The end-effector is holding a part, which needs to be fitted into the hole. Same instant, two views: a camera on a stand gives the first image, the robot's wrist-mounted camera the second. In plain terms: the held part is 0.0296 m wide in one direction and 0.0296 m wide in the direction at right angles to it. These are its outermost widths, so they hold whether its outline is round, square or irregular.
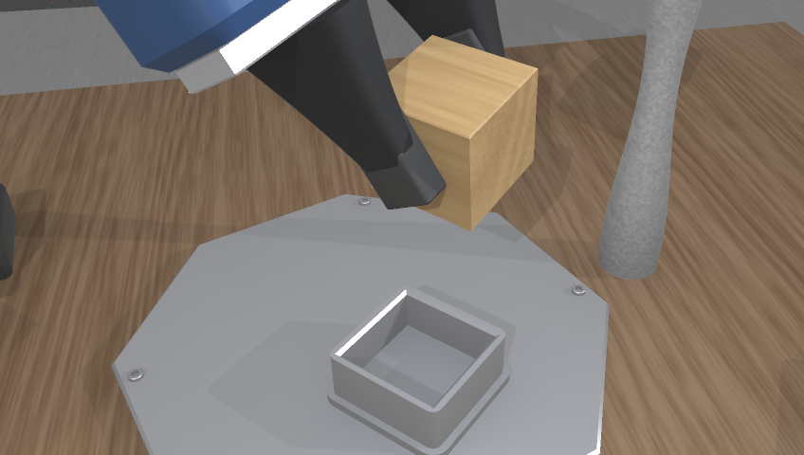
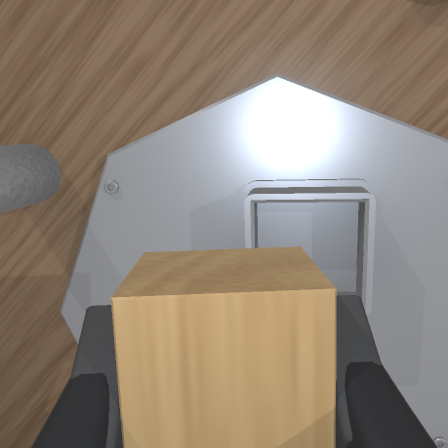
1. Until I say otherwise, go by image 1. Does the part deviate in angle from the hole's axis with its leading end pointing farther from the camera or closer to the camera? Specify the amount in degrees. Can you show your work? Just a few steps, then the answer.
Leading end at (453, 175)
20 mm back along its center line: (450, 111)
If it were straight, that would be at (454, 104)
The difference has a component of 6.0 px closer to the camera
At about 2.02 px/mm, that's 6.0 / 2.02 = 3.0 mm
Its tail end leans asin(3.0 / 20) = 9° that way, so its leading end points farther from the camera
Final answer: 9° farther

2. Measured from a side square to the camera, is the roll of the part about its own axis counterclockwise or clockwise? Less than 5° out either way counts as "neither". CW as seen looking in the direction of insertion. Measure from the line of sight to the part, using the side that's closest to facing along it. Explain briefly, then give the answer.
Across its leading end, its midline runs from (405, 155) to (503, 195)
Square to the camera, that would run from (394, 177) to (511, 172)
So it's rolled about 35° clockwise
Final answer: clockwise

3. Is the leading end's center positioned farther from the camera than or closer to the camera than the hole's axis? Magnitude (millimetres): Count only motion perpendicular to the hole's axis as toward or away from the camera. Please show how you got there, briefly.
Image 1: leading end at (453, 175), hole at (418, 343)
Image 2: leading end at (225, 322), hole at (308, 256)
Let g be the gap along the axis, d the offset away from image 1's camera, and s the offset to the right in image 1
s ≈ 8.9 mm
In image 1 it looks 42.2 mm out along the axis: 0.71 g + 0.71 d - 0.02 s = 42.2
In image 2 it looks -17.7 mm across the axis (right is positive): -0.89 d - 0.45 s = -17.7
Solving: g = 44.3 mm, d = 15.4 mm
Final answer: 15.4 mm farther

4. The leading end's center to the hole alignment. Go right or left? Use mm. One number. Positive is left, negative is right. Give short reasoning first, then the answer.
Leading end at (453, 175), hole at (418, 343)
Gap along the axis ≈ 44.6 mm
Pushed straight in, it lands at (450, 305)
Its miss has a component of 31.9 px right
Scale that way ≈ 3.59 px/mm
Offset = 31.9 / 3.59 = 8.9 mm
Final answer: 8.9

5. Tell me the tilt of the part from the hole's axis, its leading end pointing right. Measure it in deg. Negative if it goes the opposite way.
3

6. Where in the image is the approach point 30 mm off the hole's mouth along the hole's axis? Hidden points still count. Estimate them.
(417, 257)

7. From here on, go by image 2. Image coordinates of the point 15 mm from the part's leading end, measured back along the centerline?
(226, 355)

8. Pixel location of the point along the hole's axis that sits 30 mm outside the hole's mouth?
(313, 292)

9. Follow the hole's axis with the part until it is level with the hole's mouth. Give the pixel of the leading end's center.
(246, 260)

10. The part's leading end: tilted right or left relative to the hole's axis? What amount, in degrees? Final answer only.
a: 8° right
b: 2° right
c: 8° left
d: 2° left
c

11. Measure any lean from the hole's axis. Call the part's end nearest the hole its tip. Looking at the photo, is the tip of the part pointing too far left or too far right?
It's pointing too far left.
